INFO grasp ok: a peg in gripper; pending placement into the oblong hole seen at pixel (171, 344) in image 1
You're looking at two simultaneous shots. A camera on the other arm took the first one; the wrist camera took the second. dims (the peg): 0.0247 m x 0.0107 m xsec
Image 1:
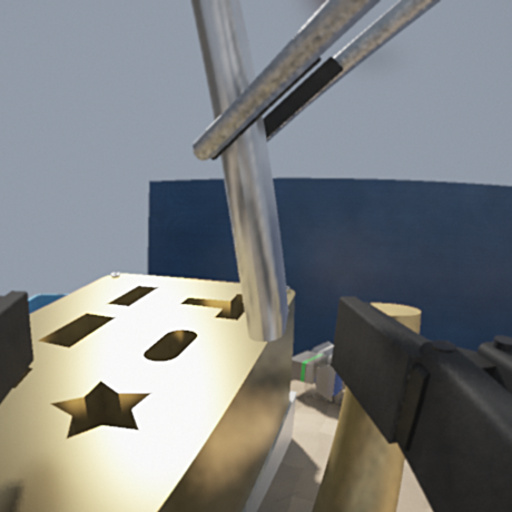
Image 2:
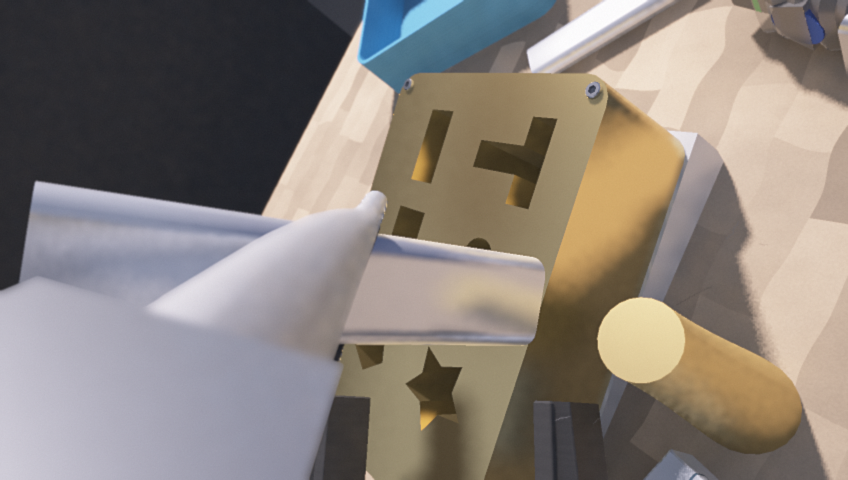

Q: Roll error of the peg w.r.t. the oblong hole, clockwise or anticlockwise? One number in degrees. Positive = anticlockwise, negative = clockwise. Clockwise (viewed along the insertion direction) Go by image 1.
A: 7

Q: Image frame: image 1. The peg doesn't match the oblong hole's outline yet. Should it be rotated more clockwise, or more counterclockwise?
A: It should be rotated more clockwise.

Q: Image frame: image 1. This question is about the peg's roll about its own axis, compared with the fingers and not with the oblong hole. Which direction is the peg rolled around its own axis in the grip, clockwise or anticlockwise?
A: Anticlockwise

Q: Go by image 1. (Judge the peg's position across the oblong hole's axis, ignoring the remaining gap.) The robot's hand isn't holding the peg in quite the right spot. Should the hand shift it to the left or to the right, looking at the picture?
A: It should shift it to the left.

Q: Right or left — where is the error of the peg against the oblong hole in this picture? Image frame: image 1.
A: Right

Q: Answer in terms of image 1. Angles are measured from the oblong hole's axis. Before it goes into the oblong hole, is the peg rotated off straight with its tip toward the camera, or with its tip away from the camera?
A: It's rotated with its tip away from the camera.

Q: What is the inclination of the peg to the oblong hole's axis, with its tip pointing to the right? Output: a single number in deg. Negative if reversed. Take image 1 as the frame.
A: 7

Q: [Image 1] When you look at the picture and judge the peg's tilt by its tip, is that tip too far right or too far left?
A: The tip is too far right.

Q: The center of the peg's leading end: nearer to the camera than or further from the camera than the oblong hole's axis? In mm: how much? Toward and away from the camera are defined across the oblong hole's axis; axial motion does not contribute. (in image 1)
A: Nearer, 11.3 mm

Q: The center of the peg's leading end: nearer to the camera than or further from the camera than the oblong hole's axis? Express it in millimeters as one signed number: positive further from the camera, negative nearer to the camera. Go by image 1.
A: -11.3

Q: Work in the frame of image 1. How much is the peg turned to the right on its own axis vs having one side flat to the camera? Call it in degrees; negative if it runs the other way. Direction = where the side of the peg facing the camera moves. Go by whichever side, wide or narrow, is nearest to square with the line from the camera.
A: -10
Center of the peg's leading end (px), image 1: [269, 321]
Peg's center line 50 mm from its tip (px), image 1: [245, 154]
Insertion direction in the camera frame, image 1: [0.06, 0.97, 0.25]
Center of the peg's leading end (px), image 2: [526, 301]
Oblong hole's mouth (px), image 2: [470, 275]
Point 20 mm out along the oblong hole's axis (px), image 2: [428, 266]
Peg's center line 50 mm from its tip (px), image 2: [370, 288]
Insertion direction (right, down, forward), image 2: [0.72, 0.19, 0.66]
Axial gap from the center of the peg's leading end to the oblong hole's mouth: 12.0 mm
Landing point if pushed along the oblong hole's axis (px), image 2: [550, 305]
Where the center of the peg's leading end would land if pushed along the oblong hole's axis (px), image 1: [268, 356]

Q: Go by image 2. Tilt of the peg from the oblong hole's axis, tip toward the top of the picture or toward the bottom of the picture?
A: Up

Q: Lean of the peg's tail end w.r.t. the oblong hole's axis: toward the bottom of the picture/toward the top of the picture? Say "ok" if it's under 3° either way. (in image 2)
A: Down
